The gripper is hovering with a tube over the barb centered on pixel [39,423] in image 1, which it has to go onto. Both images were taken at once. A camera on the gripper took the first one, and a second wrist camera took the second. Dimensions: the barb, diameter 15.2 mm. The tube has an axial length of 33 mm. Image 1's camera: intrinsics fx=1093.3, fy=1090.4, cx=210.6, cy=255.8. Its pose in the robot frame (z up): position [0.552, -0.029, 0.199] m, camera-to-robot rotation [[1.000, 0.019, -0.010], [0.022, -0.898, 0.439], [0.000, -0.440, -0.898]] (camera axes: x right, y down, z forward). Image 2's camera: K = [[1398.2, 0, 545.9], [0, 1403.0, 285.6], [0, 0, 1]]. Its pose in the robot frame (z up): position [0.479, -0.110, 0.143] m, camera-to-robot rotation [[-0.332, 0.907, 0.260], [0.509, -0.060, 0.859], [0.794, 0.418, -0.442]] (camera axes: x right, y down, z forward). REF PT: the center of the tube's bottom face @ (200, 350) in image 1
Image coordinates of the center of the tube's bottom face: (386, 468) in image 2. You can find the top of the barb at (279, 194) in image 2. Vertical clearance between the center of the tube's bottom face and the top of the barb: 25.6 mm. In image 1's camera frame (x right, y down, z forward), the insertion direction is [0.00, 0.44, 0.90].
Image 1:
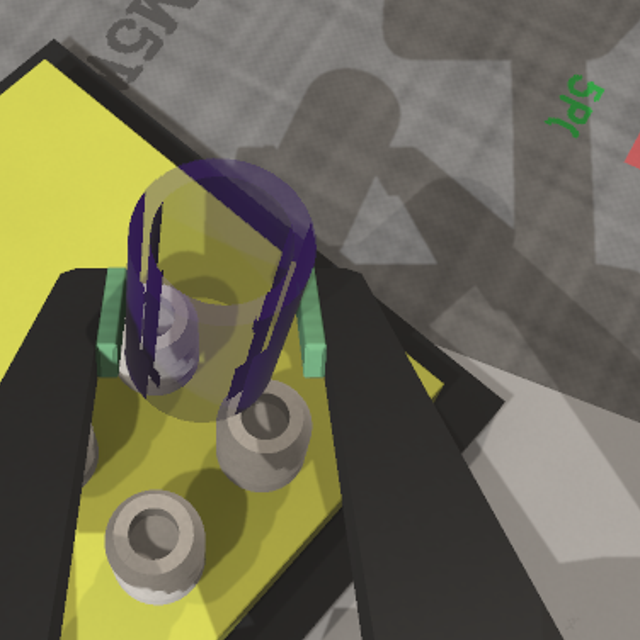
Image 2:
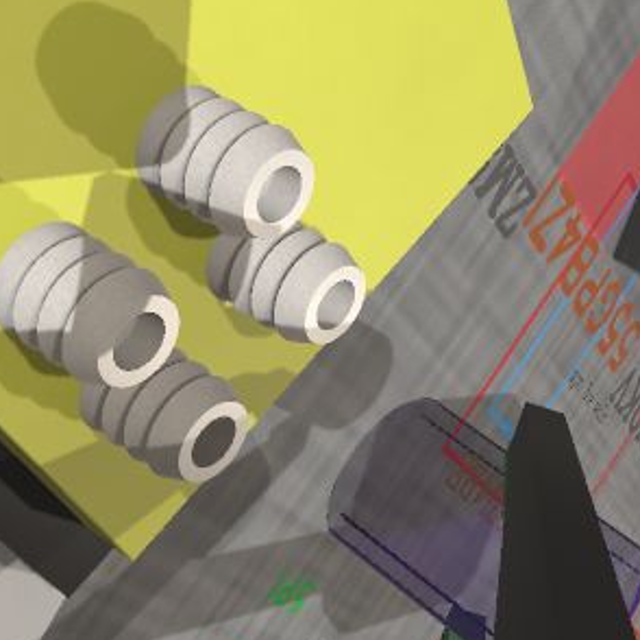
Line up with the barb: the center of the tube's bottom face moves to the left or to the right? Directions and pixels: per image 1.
left
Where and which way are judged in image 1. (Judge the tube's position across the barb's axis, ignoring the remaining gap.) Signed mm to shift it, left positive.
24.8 mm
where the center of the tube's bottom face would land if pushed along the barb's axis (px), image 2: (238, 374)
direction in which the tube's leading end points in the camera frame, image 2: [-0.77, -0.49, 0.41]
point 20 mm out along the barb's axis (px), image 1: (18, 379)
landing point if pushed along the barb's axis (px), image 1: (201, 410)
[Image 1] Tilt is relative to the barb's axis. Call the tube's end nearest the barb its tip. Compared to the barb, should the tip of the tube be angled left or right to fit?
Right.
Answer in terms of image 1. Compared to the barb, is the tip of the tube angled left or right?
Left.
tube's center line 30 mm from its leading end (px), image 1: (220, 250)
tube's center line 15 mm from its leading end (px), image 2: (478, 538)
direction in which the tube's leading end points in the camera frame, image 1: [-0.08, 0.44, 0.89]
